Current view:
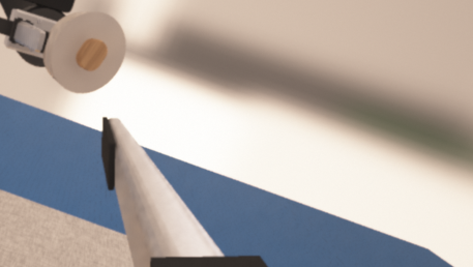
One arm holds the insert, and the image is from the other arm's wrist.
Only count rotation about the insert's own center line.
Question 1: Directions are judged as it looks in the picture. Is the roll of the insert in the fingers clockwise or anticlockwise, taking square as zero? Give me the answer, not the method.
Clockwise
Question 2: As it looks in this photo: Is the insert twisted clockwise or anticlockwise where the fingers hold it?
Clockwise
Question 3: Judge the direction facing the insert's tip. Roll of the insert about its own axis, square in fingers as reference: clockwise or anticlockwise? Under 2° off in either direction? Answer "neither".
Clockwise
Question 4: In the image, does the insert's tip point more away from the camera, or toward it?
Toward
